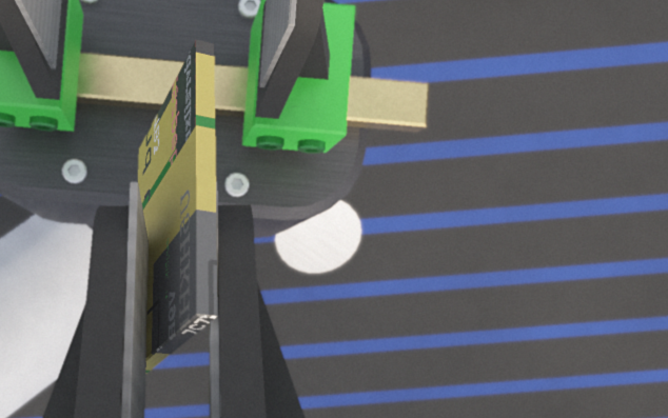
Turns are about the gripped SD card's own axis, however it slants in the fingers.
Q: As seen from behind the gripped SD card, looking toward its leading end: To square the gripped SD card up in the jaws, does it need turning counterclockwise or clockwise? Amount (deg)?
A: Counterclockwise, 20.0°

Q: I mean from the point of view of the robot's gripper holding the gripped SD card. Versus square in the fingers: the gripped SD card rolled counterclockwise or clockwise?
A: Clockwise

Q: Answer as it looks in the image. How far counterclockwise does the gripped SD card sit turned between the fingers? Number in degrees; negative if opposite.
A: -20.0
